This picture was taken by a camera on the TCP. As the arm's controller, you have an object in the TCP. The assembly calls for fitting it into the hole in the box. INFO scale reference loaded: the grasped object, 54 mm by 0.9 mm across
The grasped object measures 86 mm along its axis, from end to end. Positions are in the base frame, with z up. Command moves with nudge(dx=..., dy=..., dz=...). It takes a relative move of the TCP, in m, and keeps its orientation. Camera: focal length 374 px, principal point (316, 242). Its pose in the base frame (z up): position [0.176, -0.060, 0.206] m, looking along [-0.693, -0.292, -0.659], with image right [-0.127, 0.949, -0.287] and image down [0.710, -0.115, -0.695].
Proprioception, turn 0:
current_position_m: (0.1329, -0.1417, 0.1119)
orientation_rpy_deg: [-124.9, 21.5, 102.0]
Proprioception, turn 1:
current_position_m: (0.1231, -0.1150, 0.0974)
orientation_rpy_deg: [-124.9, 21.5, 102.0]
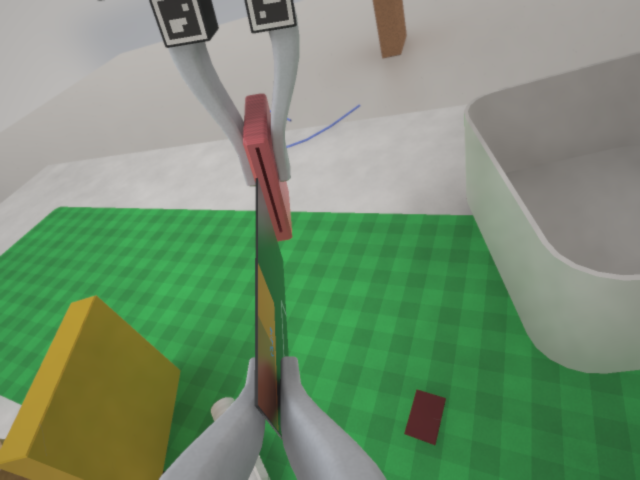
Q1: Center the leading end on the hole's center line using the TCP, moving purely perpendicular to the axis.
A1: nudge(dx=0.0000, dy=0.0001, dz=-0.0002)
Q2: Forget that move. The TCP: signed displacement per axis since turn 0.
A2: (-0.0098, 0.0267, -0.0145)
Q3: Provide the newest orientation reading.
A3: [-124.9, 21.5, 102.0]
